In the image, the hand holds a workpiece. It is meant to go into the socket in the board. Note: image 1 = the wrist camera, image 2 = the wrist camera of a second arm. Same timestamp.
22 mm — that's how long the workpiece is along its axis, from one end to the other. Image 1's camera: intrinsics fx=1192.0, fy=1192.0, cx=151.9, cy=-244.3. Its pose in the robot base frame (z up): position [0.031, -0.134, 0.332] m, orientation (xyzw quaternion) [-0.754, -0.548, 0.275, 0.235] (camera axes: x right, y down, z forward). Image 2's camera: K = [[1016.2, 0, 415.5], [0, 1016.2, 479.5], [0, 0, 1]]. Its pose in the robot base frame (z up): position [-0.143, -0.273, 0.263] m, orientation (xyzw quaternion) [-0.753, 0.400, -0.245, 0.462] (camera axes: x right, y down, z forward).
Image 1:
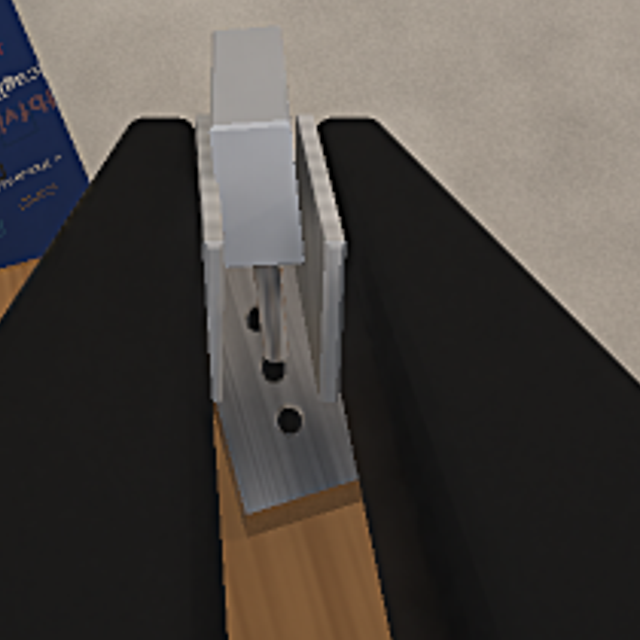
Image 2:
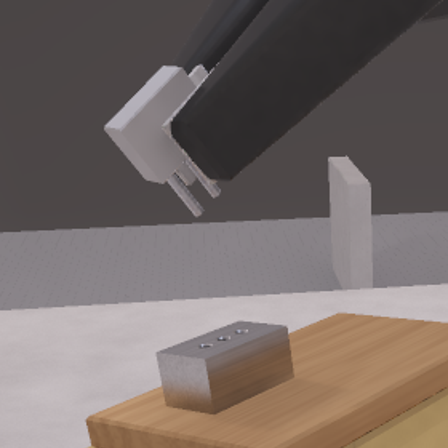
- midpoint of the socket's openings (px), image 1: (273, 367)
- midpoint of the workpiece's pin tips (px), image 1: (273, 310)
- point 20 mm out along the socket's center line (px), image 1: (276, 300)
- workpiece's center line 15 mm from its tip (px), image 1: (256, 152)
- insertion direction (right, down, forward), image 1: [0.06, 0.68, 0.73]
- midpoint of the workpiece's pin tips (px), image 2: (216, 193)
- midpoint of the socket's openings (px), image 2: (223, 338)
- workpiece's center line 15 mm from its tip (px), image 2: (167, 130)
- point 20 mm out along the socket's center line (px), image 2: (206, 237)
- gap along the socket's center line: 28 mm
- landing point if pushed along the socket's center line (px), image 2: (239, 335)
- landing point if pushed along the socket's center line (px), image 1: (270, 403)
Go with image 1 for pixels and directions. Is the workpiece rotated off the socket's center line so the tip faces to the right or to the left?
right
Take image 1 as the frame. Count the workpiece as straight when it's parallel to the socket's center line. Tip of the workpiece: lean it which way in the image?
Left
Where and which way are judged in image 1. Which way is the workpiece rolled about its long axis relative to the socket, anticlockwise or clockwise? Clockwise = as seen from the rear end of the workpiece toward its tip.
clockwise
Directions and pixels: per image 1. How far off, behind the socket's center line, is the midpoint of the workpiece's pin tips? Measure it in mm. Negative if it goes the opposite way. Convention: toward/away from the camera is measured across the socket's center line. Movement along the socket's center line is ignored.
-3
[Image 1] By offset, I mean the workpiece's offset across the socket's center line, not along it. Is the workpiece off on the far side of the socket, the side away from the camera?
No
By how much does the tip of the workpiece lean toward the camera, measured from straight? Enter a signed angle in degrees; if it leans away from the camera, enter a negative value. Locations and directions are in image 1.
34°
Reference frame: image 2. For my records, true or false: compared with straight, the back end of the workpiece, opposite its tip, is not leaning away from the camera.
True
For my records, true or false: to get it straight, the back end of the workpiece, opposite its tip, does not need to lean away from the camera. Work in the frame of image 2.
False
